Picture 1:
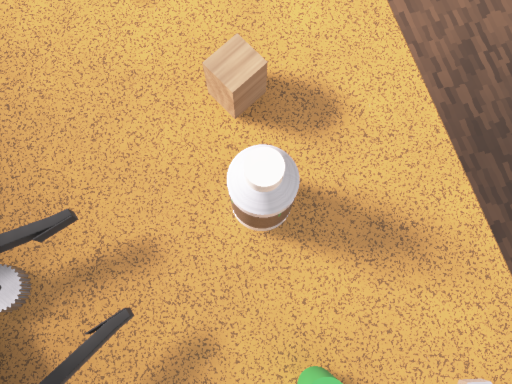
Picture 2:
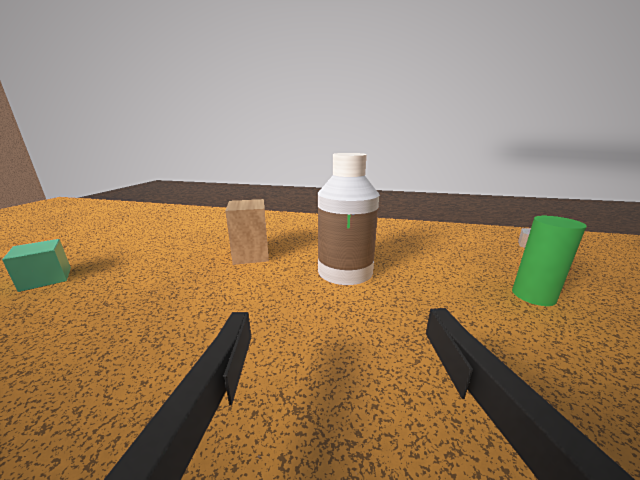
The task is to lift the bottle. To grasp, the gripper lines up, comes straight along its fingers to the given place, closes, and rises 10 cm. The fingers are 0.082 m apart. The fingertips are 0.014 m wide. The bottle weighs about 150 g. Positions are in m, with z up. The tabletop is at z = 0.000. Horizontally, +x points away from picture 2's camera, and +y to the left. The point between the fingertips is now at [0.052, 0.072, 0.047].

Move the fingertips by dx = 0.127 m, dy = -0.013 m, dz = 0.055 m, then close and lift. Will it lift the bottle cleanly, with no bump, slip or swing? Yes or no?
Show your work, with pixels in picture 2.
Open fingertips: [296, 165] and [396, 165]
Their height above the table: 0.102 m
Way in: clear.
The fingers overlap it by 0.004 m from their tips.
They meet a corner or a slope.
That's too steep for friction to hold.
Answer: No

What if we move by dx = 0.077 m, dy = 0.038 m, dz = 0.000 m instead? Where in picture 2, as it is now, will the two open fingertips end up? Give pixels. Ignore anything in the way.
[222, 253] and [336, 252]

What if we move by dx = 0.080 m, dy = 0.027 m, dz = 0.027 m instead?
[234, 215] and [352, 214]

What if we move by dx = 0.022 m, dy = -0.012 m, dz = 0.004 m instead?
[282, 291] and [436, 288]

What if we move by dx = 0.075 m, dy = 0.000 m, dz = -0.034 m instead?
[278, 295] and [385, 293]

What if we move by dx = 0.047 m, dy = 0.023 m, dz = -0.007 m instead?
[232, 282] and [362, 280]

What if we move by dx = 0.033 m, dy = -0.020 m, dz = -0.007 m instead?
[299, 295] and [439, 293]

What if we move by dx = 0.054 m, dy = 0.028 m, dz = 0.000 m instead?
[226, 268] and [354, 266]
